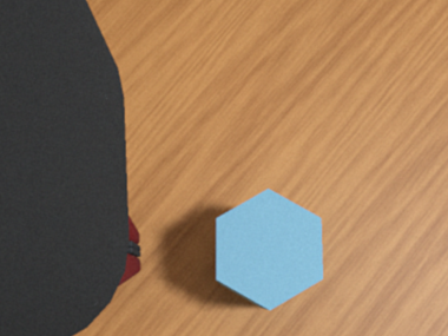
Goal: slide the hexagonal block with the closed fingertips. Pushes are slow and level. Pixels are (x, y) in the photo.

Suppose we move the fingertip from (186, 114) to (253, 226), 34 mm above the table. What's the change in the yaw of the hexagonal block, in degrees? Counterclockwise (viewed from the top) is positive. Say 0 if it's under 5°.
0
